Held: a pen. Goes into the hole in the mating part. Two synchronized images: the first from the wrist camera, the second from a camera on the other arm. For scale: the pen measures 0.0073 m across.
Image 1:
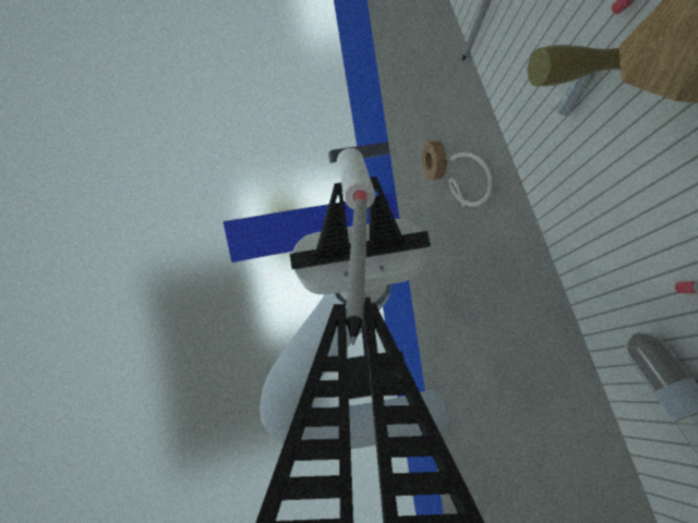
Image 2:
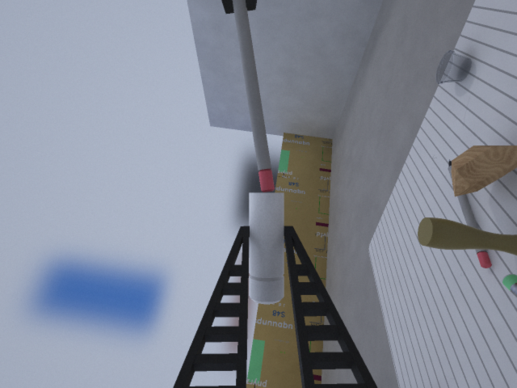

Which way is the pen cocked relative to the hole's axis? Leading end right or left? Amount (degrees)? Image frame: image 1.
8 degrees right

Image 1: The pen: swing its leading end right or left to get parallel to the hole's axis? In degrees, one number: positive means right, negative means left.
-8

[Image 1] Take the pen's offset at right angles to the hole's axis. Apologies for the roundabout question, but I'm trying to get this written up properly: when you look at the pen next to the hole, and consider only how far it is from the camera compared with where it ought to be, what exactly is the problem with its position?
It's too close to the camera

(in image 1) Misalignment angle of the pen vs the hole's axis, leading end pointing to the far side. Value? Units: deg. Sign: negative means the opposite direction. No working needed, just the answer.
4

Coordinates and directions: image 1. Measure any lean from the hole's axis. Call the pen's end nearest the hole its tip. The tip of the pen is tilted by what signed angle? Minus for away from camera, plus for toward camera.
-4°
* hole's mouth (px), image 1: (359, 196)
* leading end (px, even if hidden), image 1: (361, 195)
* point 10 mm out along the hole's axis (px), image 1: (362, 204)
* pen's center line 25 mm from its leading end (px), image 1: (360, 215)
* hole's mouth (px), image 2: (266, 192)
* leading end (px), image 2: (268, 191)
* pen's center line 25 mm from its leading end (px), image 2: (261, 146)
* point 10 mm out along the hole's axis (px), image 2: (266, 174)
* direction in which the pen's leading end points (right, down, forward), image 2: [0.15, 0.99, -0.02]
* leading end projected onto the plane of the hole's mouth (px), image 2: (268, 192)
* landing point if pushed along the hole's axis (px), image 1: (361, 194)

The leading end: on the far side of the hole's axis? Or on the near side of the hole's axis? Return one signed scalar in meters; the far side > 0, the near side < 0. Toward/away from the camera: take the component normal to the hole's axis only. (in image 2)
0.001

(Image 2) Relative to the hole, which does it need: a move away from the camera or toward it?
toward
